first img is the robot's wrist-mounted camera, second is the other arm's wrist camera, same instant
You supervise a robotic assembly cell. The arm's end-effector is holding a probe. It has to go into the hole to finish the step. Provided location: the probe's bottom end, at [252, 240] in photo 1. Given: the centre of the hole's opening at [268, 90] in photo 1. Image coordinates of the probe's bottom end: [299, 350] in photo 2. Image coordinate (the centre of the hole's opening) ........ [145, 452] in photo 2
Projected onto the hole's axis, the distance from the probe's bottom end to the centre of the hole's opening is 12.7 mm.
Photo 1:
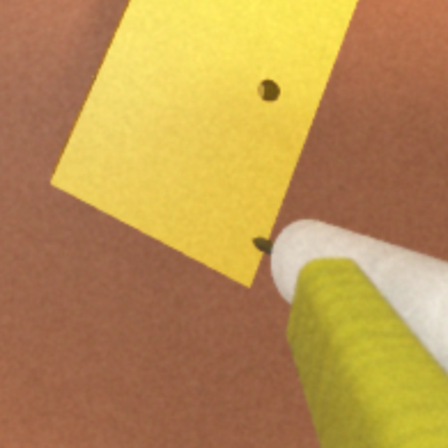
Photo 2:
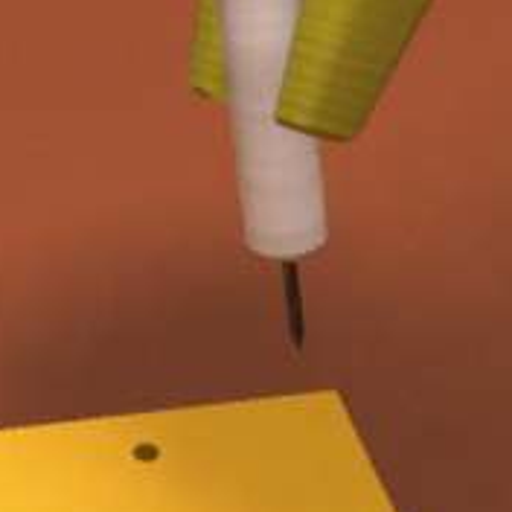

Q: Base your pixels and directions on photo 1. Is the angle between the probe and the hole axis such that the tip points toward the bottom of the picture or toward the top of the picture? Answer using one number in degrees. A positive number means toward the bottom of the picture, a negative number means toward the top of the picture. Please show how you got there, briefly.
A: Tip at [252, 240]
30 mm back along its center line: [372, 292]
If it were straight, that would be at [317, 297]
The difference has a component of 5.1 px toward the top of the picture
At about 10.63 px/mm, that's 5.1 / 10.63 = 0.5 mm
Its tail end leans asin(0.5 / 30) = 1° that way, so its tip points toward the bottom of the picture
Answer: 1
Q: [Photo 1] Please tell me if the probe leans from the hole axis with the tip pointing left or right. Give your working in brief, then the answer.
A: Tip at [252, 240]
30 mm back along its center line: [372, 292]
If it were straight, that would be at [317, 297]
The difference has a component of 58.0 px right
At about 9.88 px/mm, that's 58.0 / 9.88 = 5.9 mm
Its tail end leans asin(5.9 / 30) = 11° that way, so its tip points left
Answer: Left
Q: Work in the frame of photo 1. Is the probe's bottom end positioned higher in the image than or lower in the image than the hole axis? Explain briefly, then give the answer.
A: Tip at [252, 240], hole at [268, 90]
Gap along the axis ≈ 12.7 mm
Pushed straight in, it lands at [234, 223]
Its miss has a component of 133.9 px toward the bottom of the picture
Scale that way ≈ 6.63 px/mm
Offset = 133.9 / 6.63 = 20.2 mm
Answer: Lower
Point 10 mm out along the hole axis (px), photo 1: [285, 91]
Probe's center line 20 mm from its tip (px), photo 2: [284, 217]
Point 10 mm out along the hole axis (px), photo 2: [146, 396]
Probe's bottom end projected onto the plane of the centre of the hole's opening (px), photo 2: [294, 422]
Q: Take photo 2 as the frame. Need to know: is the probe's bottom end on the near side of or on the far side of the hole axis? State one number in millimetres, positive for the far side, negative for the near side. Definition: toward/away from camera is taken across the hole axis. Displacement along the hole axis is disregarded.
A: 8.2
